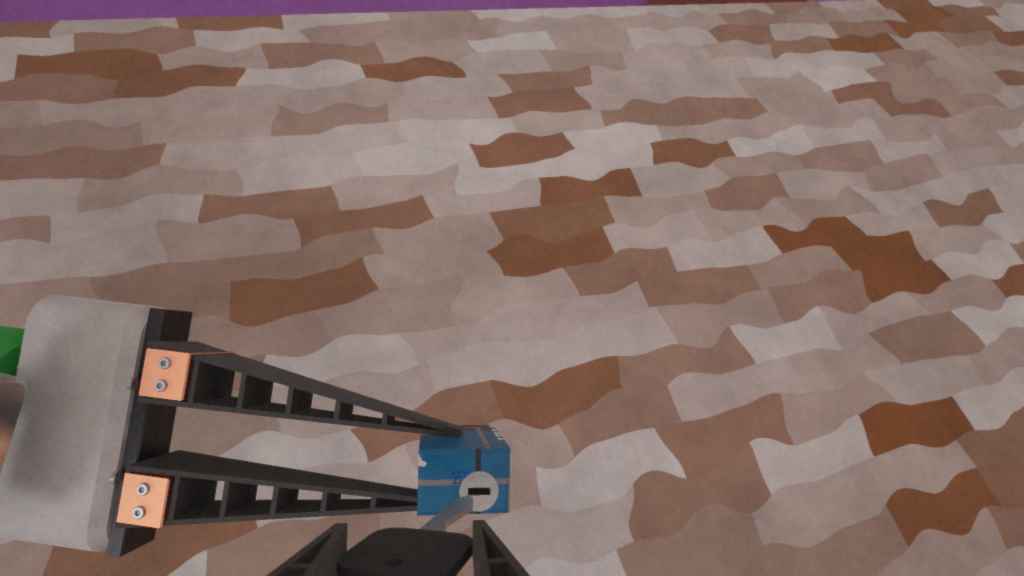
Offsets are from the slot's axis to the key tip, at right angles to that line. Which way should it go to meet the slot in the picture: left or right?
Right
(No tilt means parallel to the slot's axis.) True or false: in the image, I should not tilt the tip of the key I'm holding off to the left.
False
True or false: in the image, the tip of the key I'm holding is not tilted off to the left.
True
